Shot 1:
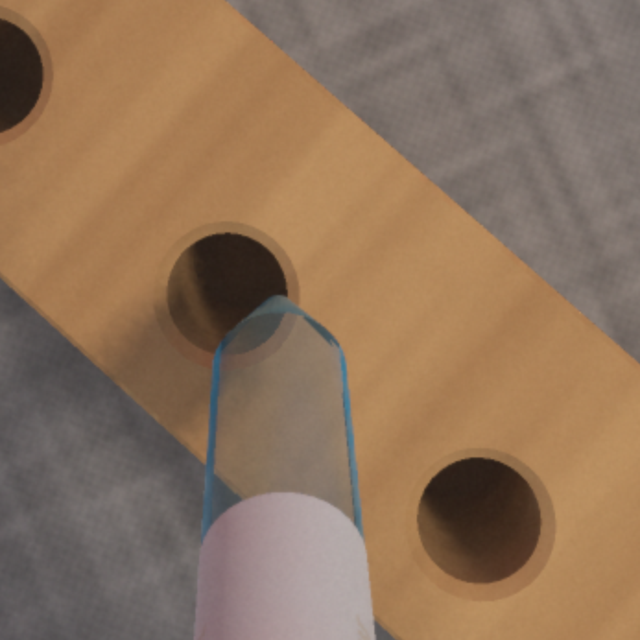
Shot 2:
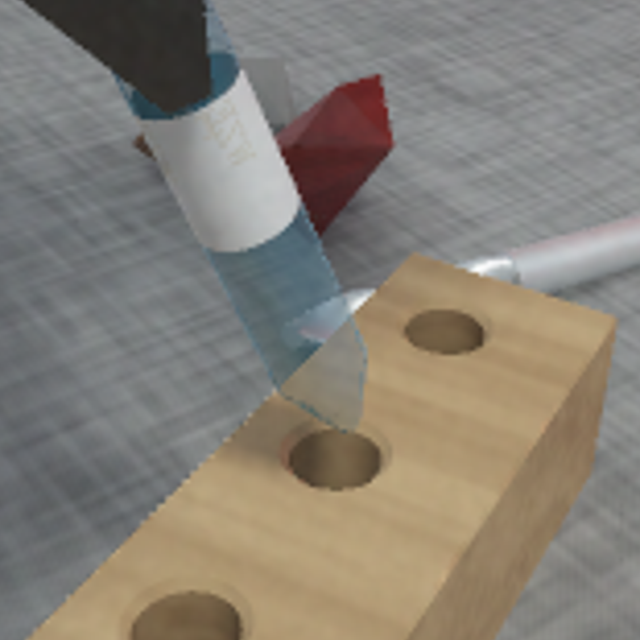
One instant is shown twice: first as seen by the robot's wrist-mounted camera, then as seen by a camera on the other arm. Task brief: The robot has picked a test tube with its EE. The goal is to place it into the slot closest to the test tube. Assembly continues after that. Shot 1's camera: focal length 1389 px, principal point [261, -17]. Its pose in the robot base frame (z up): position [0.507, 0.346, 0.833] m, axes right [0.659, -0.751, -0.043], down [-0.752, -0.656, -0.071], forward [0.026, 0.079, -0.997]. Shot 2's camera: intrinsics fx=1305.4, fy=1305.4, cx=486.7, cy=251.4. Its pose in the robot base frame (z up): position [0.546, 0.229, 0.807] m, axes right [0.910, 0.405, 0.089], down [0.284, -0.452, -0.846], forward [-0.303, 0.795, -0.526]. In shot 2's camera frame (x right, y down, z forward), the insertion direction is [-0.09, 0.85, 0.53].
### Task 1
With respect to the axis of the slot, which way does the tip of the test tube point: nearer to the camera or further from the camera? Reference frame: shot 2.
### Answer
further

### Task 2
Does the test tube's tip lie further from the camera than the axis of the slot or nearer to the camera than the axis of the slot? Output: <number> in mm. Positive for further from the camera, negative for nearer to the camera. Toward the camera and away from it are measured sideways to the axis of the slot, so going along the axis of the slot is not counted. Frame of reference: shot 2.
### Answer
-5.1

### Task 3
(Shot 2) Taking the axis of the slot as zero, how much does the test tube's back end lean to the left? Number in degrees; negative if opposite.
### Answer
20

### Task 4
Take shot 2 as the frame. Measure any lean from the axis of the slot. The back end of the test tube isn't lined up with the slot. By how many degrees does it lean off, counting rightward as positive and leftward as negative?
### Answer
-20°
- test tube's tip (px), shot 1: [278, 309]
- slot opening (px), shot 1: [226, 295]
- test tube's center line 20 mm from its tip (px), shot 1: [280, 445]
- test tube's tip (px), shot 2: [348, 424]
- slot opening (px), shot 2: [336, 451]
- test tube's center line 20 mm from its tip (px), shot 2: [290, 304]
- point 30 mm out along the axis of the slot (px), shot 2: [343, 249]
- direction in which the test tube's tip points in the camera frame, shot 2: [0.25, 0.74, 0.63]
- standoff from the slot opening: 8.8 mm
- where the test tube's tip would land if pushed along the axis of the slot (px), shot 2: [346, 479]
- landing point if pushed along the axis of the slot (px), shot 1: [281, 294]
